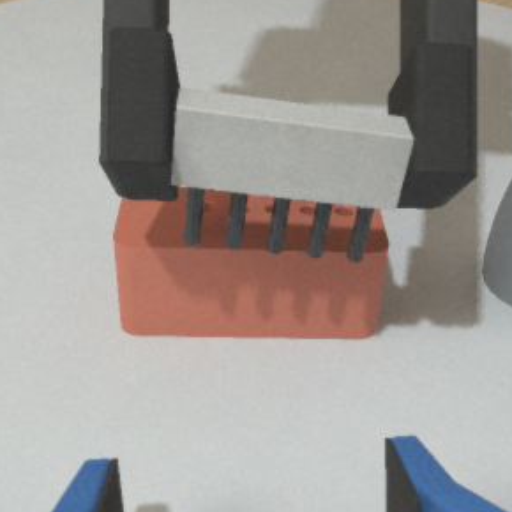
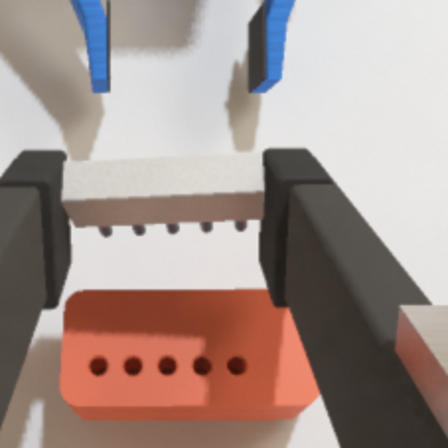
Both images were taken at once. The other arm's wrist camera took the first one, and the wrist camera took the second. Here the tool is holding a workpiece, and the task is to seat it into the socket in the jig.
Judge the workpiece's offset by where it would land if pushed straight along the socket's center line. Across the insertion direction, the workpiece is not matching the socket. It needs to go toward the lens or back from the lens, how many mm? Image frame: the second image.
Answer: Toward the lens, 30.9 mm.

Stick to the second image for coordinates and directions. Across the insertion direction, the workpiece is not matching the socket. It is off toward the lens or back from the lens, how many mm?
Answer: Back from the lens, 30.9 mm.

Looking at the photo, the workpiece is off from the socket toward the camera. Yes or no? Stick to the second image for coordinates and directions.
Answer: No

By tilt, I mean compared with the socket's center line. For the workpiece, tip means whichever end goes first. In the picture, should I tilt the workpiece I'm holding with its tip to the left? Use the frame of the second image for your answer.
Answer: Yes

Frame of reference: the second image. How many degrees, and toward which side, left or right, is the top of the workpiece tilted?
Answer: 5 degrees, left

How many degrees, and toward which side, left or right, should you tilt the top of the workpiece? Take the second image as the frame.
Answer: 5 degrees, right

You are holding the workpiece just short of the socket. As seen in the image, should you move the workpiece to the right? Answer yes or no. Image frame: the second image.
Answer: No
